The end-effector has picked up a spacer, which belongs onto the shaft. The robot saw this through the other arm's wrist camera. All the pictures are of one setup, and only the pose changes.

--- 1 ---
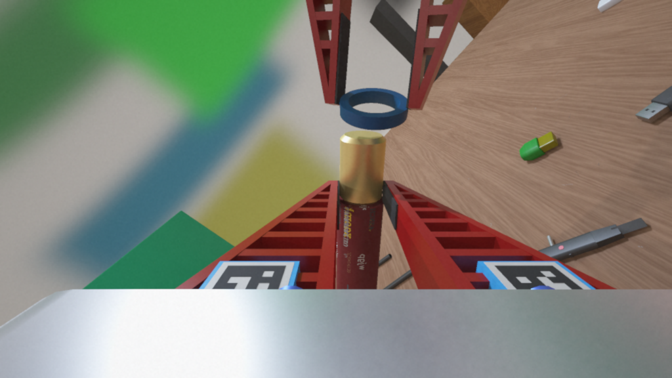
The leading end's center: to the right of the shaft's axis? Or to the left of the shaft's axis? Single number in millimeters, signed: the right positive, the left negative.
4.1
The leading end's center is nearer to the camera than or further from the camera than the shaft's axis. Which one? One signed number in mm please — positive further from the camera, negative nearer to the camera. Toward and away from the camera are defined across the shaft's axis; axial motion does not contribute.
-1.0
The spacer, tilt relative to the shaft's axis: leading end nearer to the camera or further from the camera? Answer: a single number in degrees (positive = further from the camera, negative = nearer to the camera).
17
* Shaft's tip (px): (363, 134)

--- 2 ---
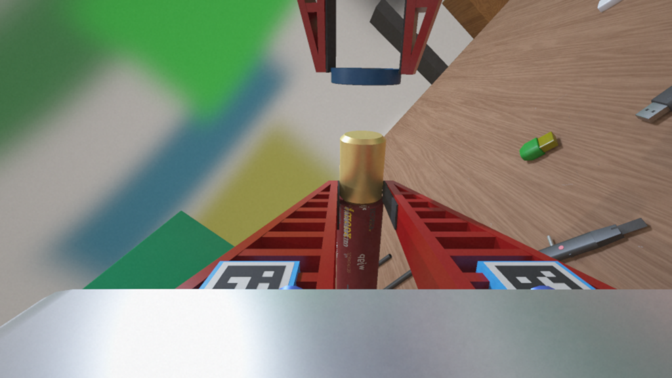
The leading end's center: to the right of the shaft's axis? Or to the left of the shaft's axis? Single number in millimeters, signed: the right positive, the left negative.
0.0
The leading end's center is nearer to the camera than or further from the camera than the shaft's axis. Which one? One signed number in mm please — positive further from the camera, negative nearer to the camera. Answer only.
0.0
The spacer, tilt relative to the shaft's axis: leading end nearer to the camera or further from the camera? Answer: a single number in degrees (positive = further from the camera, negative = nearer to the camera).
0
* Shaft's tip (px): (363, 134)

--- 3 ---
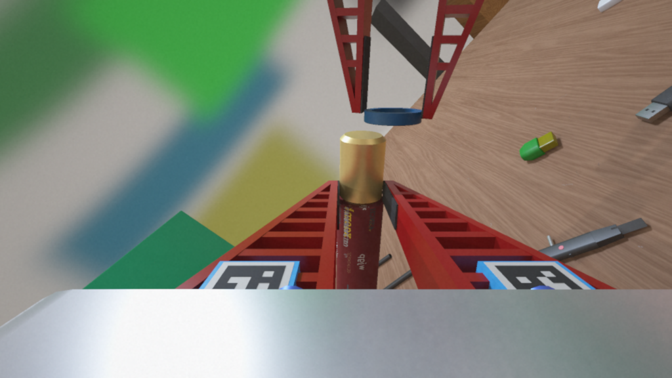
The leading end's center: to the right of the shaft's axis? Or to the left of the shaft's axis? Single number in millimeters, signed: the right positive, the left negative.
13.9
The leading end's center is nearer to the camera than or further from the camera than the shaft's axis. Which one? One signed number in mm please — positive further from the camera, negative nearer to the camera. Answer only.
23.9
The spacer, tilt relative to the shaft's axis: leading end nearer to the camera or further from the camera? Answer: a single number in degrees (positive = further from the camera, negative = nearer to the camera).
-2
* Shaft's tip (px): (363, 134)

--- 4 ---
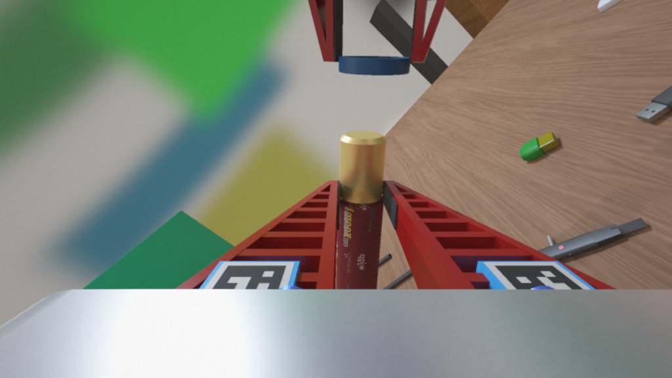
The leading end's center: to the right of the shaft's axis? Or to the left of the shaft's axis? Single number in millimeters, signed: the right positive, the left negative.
3.2
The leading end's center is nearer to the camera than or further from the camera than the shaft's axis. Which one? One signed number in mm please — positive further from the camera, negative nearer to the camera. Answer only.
0.7
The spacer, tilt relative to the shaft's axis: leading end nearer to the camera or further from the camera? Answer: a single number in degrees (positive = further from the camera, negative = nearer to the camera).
3
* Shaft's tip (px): (363, 134)

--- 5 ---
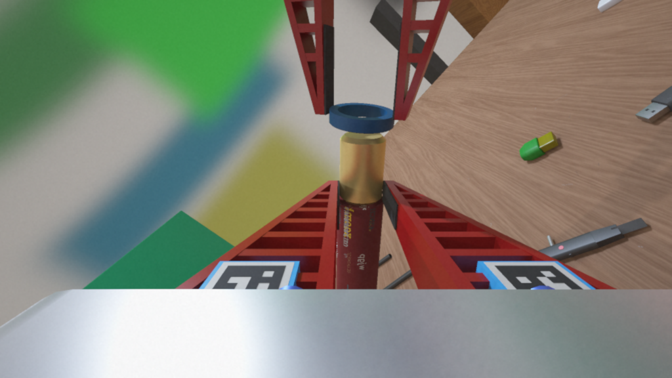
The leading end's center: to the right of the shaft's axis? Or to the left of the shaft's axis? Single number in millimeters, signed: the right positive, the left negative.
-1.1
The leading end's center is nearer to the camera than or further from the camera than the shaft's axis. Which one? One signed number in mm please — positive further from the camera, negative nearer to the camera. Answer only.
1.5
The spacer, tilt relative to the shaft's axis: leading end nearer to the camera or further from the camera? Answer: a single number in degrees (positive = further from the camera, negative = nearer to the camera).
6
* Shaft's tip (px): (363, 134)

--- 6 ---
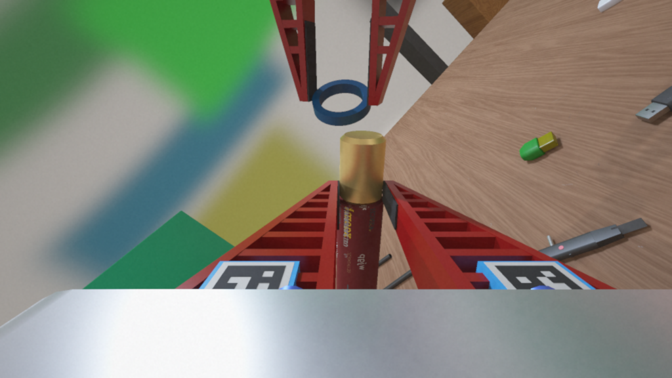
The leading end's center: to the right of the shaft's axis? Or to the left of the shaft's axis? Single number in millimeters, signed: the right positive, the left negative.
-10.7
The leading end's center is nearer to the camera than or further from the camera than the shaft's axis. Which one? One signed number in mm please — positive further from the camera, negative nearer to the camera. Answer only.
21.8
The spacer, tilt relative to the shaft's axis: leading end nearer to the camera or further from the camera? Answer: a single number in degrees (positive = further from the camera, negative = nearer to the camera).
31
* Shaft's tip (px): (363, 134)

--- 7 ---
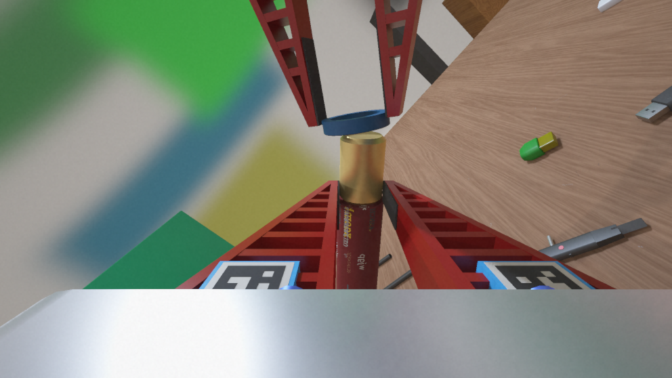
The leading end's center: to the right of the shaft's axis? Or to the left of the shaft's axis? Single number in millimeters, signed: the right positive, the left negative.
-3.1
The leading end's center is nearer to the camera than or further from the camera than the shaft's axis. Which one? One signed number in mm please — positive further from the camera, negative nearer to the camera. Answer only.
-3.2
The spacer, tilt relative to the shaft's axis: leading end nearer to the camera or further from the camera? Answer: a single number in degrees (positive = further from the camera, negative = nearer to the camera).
-3
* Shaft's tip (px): (363, 134)

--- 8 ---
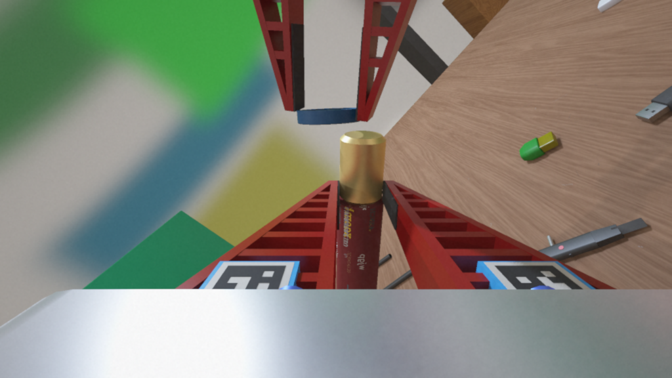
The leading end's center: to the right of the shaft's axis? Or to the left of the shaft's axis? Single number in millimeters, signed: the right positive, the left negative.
-16.2
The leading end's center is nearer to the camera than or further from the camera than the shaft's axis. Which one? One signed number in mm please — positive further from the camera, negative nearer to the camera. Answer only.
5.7
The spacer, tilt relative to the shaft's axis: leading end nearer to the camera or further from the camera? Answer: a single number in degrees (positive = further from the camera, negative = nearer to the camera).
-6
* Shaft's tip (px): (363, 134)
